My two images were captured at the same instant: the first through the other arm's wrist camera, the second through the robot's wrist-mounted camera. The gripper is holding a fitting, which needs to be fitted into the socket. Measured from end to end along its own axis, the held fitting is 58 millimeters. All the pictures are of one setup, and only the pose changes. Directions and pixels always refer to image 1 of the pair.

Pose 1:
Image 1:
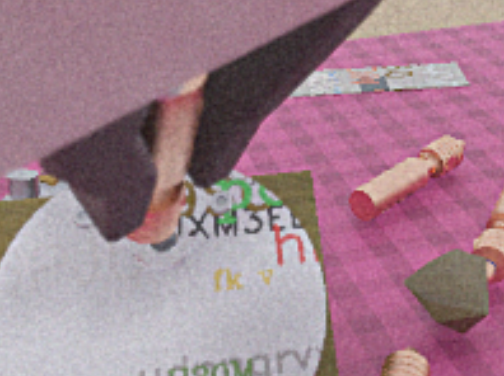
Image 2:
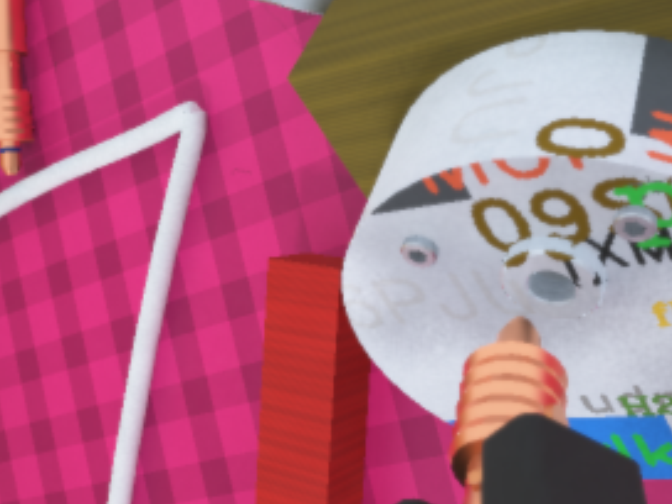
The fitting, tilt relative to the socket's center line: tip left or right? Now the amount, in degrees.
Left, 9 degrees

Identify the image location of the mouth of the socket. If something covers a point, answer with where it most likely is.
[162, 237]

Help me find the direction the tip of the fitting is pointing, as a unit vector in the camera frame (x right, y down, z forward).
[-0.26, 0.56, 0.79]

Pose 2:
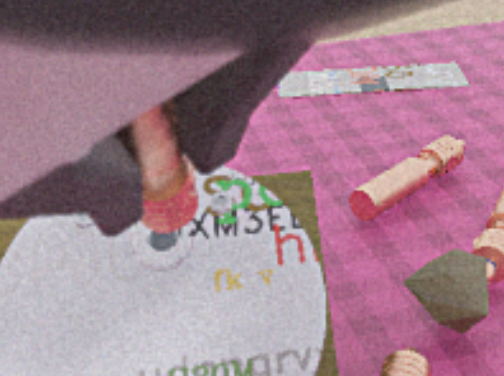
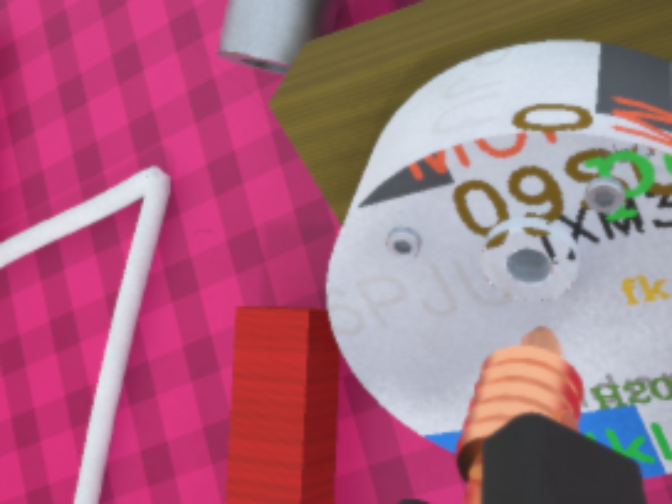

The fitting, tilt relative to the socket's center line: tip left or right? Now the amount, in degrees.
Right, 3 degrees

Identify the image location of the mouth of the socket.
[162, 237]

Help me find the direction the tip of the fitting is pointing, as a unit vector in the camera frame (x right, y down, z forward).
[-0.05, 0.53, 0.84]

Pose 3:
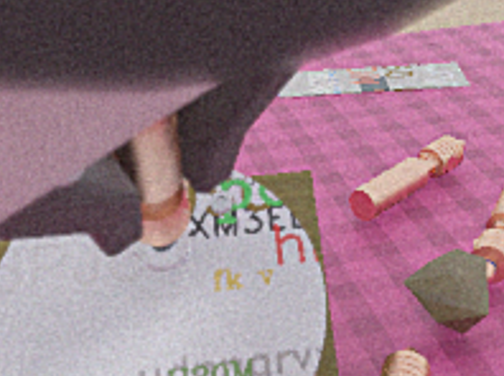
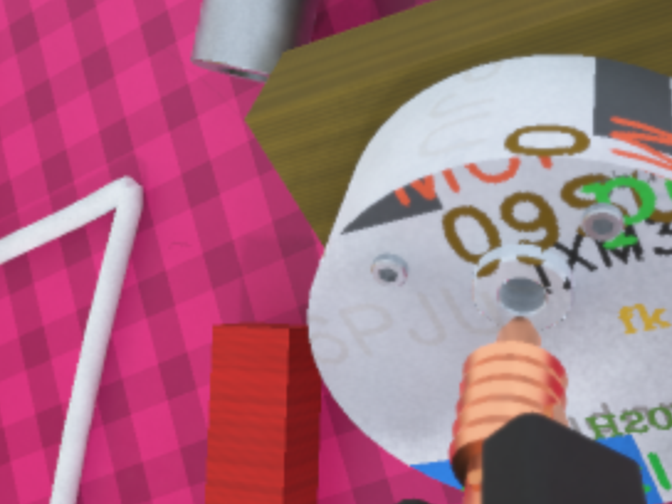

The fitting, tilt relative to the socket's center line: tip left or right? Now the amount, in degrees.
0 degrees

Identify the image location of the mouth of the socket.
[162, 237]

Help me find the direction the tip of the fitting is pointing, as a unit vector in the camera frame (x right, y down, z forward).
[-0.13, 0.47, 0.87]
